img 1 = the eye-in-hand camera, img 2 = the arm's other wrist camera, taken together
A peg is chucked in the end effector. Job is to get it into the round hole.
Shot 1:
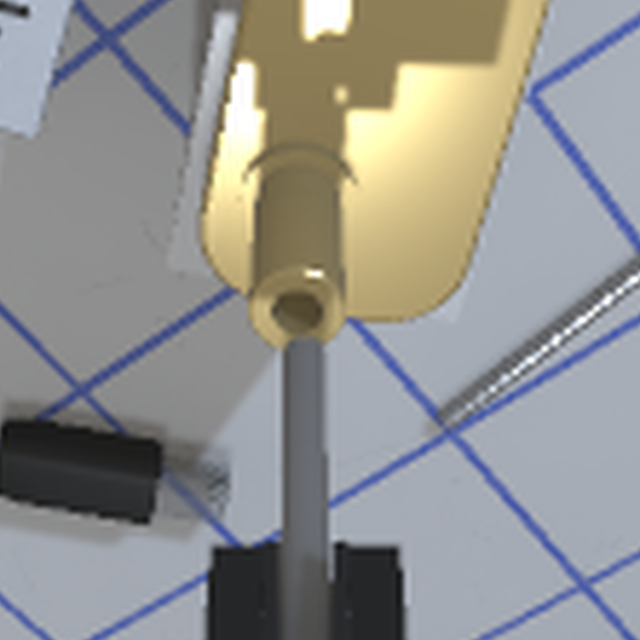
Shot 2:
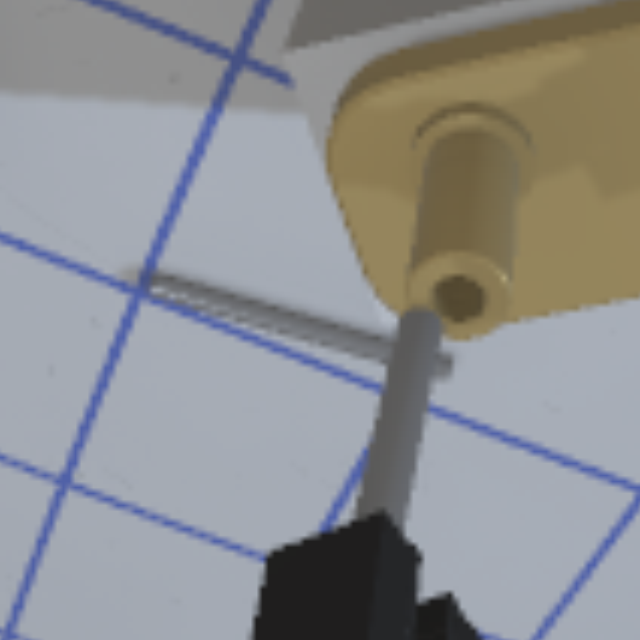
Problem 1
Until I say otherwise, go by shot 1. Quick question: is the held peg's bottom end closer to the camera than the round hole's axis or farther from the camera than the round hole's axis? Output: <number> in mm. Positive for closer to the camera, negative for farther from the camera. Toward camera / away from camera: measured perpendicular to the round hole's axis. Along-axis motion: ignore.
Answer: -5.1
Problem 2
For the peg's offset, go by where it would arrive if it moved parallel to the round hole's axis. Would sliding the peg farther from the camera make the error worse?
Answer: Yes
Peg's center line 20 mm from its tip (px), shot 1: (304, 456)
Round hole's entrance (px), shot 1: (297, 312)
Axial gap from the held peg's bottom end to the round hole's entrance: 0.3 mm
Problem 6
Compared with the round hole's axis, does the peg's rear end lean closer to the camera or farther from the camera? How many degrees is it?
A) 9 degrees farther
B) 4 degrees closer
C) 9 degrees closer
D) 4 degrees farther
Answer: D
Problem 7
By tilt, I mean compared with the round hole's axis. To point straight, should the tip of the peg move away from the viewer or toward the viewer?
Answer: away
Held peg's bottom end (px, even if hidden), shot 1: (304, 349)
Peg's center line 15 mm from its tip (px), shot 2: (402, 409)
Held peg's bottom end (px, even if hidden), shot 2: (421, 322)
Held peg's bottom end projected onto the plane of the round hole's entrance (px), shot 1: (304, 348)
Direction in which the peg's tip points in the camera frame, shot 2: [0.06, -0.61, 0.79]
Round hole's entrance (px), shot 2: (458, 299)
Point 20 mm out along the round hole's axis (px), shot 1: (296, 408)
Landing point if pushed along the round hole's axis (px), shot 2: (421, 321)
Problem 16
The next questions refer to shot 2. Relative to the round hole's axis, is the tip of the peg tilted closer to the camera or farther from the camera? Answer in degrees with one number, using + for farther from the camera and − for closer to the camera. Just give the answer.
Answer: -2
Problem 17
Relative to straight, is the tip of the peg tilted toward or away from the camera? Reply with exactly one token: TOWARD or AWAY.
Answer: TOWARD
